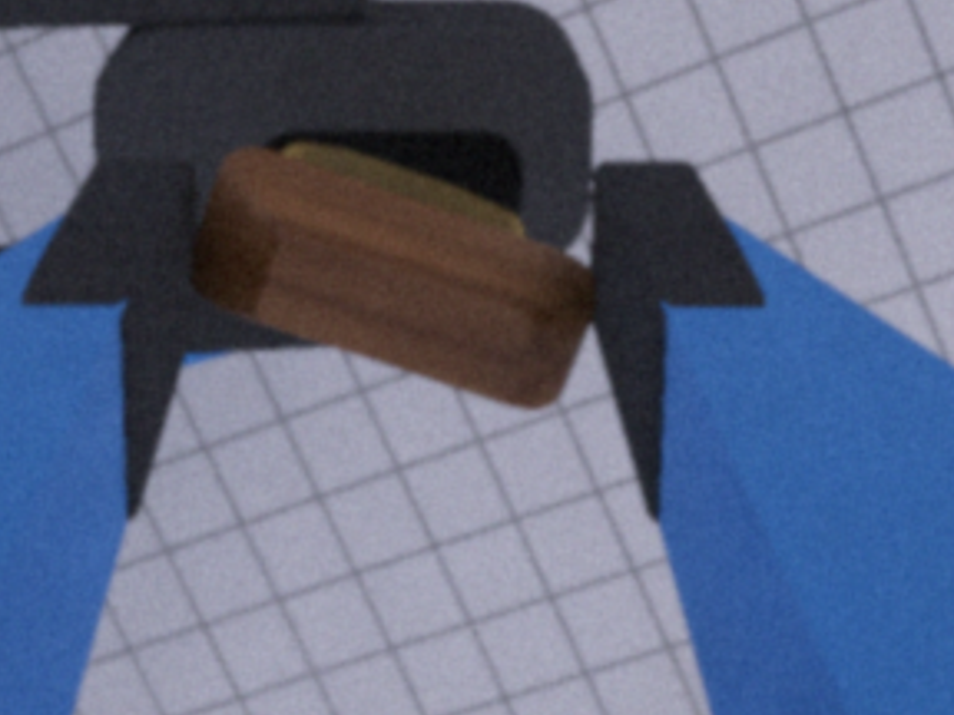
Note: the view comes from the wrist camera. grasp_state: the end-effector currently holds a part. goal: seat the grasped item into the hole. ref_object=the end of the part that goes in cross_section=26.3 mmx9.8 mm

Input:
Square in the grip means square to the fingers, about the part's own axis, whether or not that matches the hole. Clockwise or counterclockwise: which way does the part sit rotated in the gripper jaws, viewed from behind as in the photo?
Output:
Clockwise

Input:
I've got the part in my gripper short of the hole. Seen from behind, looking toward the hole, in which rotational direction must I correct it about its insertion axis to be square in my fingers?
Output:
Counter-clockwise

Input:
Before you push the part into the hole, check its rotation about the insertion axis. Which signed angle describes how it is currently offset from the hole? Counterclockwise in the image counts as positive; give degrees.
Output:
-20°

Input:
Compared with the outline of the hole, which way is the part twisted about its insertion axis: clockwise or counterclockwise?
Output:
It's twisted clockwise.

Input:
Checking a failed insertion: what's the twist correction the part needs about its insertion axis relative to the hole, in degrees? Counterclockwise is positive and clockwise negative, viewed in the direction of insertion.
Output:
20°
